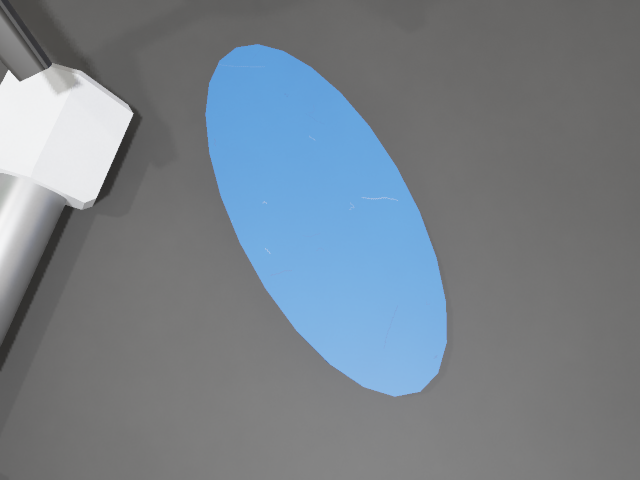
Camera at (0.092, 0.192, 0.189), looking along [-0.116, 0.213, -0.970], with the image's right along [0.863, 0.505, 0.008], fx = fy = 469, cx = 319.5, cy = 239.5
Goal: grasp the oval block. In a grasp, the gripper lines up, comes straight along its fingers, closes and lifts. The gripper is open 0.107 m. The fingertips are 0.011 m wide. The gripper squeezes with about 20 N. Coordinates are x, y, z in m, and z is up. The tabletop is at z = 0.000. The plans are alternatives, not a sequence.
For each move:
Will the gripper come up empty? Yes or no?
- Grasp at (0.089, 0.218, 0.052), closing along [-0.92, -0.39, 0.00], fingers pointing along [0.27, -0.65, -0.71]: Yes
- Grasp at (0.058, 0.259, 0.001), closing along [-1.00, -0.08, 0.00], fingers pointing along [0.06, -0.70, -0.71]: Yes
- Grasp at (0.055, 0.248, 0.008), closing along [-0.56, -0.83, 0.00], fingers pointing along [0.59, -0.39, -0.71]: No
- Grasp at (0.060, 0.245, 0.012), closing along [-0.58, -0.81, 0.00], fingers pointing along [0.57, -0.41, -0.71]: No
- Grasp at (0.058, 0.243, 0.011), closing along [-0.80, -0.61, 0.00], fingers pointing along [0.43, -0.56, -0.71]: No
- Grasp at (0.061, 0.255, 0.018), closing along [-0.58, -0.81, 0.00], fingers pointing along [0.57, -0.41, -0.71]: No
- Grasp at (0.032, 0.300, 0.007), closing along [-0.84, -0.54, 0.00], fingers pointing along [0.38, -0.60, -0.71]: Yes
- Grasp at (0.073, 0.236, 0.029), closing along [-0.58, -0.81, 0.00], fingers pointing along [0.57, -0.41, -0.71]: Yes
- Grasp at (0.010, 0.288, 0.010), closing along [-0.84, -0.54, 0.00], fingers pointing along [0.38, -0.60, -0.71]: Yes
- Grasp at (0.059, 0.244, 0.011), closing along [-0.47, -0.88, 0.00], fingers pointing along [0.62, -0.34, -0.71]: No
